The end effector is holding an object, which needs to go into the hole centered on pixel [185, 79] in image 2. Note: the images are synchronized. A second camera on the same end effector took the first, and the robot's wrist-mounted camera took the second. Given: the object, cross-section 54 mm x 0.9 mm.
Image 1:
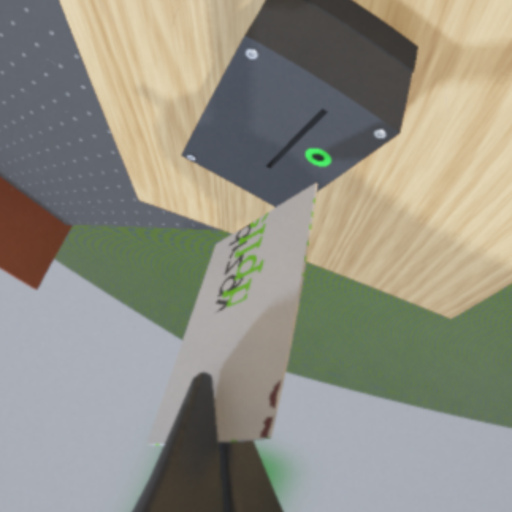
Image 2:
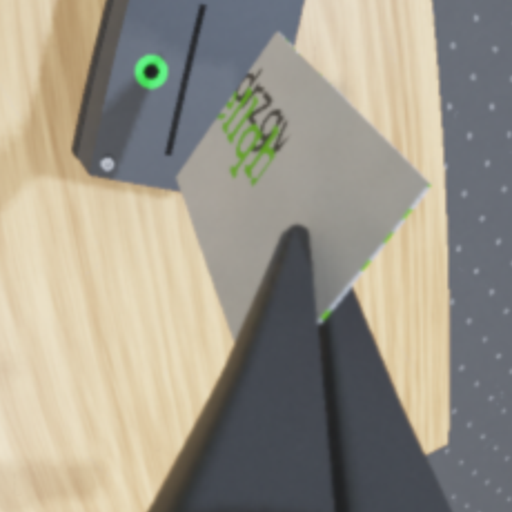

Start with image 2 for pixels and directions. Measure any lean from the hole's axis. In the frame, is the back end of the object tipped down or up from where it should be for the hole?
down

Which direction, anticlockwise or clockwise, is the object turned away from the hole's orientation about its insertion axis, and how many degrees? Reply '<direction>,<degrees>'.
clockwise,15

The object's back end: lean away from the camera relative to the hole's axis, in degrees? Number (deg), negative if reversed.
-1

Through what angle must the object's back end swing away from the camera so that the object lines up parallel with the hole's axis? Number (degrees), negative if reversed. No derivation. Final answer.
1

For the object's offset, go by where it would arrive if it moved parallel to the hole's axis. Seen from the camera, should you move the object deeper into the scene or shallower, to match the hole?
Shallower

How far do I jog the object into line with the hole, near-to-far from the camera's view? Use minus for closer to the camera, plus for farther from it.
-2 mm
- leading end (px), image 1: (261, 217)
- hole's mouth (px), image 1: (293, 142)
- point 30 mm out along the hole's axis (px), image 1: (270, 198)
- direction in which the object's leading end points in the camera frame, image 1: [0.28, -0.76, 0.58]
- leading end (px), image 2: (225, 107)
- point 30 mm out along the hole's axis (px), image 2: (212, 84)
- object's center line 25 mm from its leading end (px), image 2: (248, 146)
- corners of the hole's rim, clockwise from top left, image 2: (199, 3), (206, 5), (171, 156), (164, 154)
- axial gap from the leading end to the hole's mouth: 42 mm
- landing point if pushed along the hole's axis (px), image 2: (185, 96)
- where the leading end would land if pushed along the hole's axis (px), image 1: (296, 134)
